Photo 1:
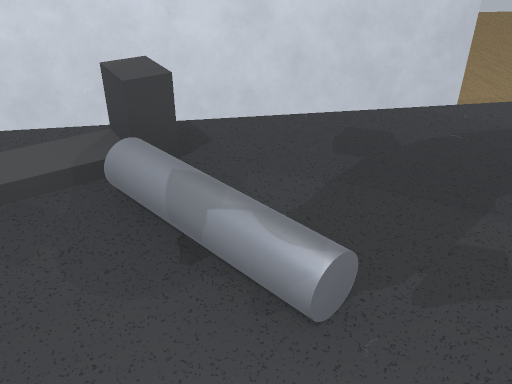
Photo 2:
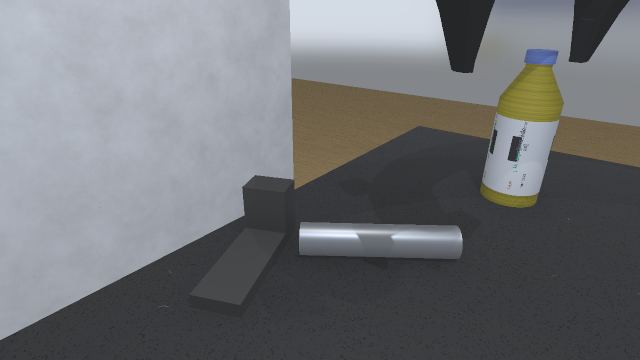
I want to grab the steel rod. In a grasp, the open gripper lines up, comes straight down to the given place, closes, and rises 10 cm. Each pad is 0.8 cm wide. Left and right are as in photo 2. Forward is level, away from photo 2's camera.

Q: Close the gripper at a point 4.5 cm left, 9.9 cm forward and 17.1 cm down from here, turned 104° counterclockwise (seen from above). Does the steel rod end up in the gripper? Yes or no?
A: No
